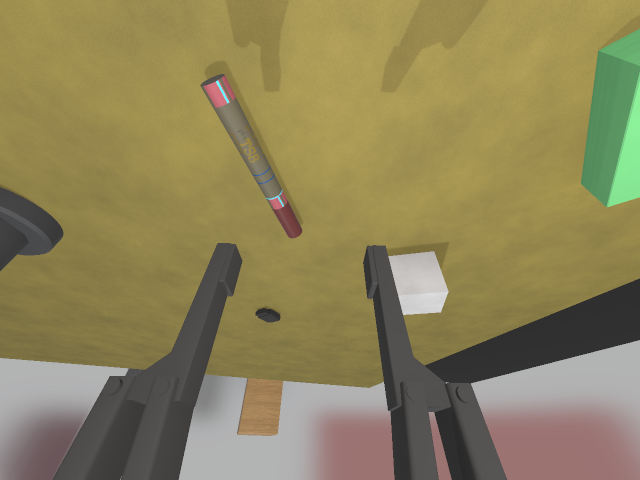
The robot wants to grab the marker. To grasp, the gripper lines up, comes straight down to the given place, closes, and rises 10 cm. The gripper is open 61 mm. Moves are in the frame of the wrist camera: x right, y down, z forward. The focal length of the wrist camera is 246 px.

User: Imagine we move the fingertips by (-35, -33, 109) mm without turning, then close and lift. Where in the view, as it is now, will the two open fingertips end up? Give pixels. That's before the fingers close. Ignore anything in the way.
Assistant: (239, 211) and (305, 212)

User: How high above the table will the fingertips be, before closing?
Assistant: 8 mm

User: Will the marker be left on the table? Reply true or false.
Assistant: false

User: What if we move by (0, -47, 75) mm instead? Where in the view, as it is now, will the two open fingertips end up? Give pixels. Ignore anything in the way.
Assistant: (270, 188) and (347, 189)

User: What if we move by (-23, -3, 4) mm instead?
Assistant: (196, 246) and (317, 247)

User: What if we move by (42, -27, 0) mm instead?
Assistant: (325, 197) and (451, 199)

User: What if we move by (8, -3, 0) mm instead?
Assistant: (256, 245) and (381, 247)

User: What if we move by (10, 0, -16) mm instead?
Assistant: (252, 254) and (396, 256)

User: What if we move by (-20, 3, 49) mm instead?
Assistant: (234, 253) and (323, 255)

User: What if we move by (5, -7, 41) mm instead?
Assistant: (268, 238) and (361, 239)

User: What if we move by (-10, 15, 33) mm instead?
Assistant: (240, 273) and (338, 274)
